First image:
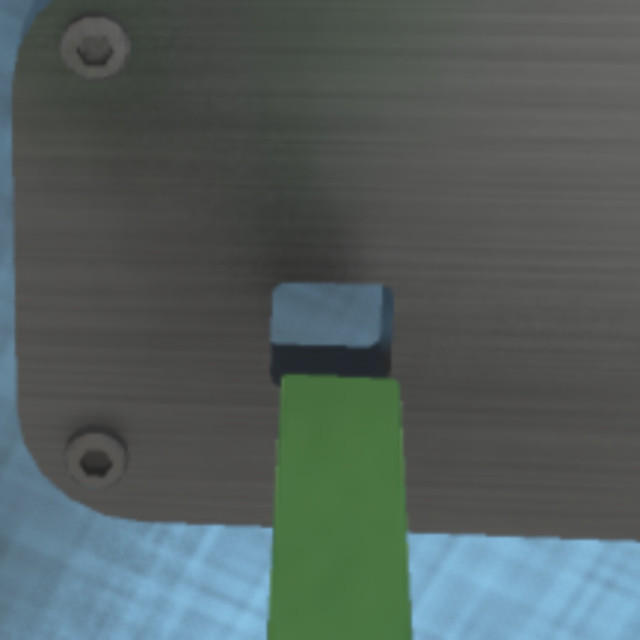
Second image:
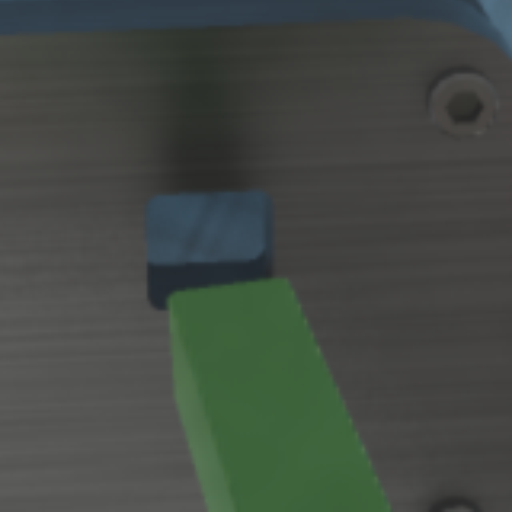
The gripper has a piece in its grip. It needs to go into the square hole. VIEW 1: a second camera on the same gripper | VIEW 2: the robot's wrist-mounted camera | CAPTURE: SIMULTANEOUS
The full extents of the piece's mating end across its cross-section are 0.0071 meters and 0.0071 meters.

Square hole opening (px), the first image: [331, 337]
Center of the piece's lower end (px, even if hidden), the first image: [340, 422]
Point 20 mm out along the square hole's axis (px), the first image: [363, 516]
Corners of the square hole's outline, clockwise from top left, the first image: [272, 282], [394, 285], [389, 391], [269, 387]
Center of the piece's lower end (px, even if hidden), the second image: [230, 336]
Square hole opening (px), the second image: [210, 251]
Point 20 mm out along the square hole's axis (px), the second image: [240, 436]
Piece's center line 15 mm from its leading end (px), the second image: [285, 484]
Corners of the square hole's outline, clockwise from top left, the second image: [145, 196], [272, 190], [273, 305], [148, 311]
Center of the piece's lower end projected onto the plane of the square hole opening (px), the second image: [216, 249]
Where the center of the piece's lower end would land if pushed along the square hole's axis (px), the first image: [325, 337]

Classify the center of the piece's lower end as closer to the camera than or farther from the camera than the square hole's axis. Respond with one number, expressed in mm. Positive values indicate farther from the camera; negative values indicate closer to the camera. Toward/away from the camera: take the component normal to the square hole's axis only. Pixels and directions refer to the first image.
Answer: 0

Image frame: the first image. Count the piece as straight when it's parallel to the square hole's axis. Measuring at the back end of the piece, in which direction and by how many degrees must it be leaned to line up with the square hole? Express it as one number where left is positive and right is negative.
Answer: -5.6°

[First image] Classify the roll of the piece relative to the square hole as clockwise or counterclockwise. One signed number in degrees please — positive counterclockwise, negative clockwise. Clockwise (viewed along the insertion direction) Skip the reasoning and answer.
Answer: 2.3
